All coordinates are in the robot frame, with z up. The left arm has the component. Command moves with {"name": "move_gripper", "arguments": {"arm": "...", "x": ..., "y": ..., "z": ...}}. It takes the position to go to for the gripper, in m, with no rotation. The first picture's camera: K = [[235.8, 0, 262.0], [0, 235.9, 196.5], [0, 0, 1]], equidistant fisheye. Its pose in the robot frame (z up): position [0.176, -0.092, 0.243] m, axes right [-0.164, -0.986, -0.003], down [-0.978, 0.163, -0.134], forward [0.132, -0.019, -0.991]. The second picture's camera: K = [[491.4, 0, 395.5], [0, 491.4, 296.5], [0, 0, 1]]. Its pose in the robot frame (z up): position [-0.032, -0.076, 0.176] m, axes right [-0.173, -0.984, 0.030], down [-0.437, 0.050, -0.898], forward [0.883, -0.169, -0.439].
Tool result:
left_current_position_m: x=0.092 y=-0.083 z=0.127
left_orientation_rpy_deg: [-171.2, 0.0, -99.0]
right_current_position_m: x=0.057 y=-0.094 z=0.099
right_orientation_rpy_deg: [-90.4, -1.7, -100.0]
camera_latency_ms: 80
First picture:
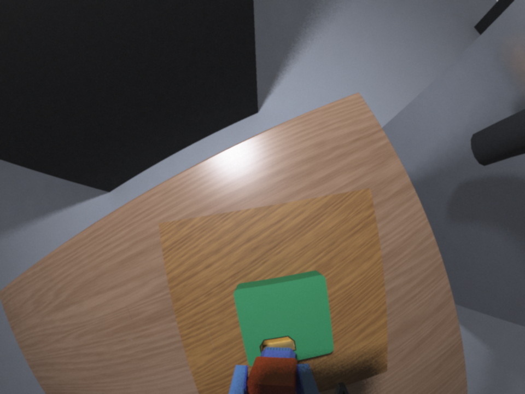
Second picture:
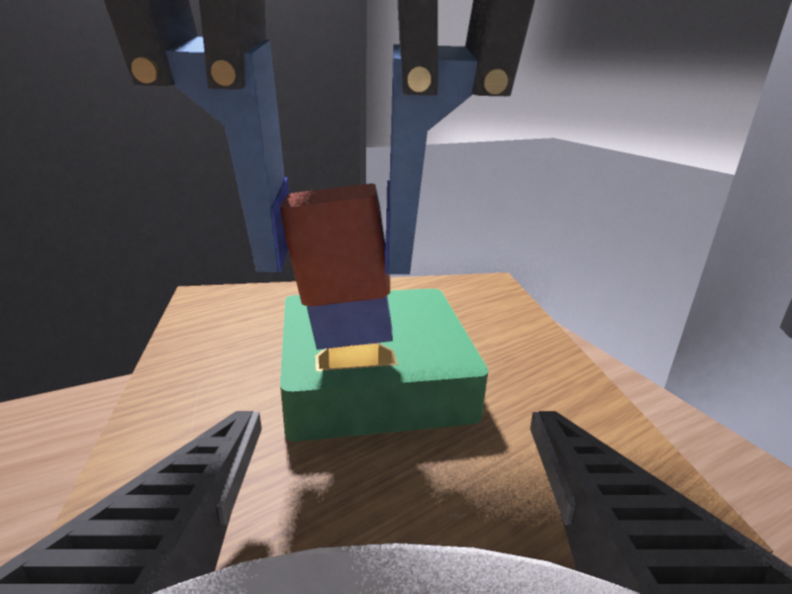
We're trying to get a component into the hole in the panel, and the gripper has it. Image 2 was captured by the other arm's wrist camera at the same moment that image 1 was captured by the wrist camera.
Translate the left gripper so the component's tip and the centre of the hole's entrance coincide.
{"name": "move_gripper", "arguments": {"arm": "left", "x": 0.094, "y": -0.083, "z": 0.119}}
